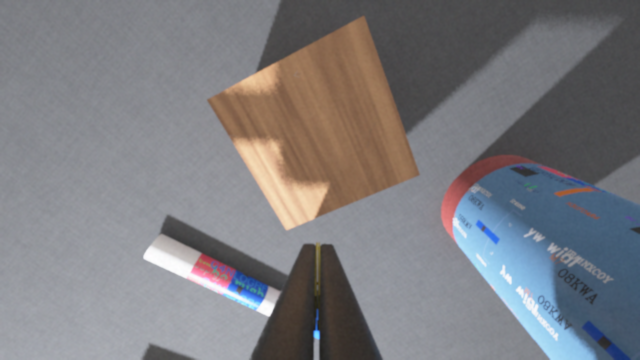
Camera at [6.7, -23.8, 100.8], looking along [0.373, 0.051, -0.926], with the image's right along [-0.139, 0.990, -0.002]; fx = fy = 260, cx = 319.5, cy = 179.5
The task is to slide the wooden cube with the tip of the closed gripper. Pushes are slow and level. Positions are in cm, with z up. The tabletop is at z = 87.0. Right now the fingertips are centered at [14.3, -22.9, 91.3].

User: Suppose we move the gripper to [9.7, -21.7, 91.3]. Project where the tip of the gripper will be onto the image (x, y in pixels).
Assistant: [365, 165]

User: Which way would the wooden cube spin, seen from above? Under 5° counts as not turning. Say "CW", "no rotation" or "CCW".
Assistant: CCW
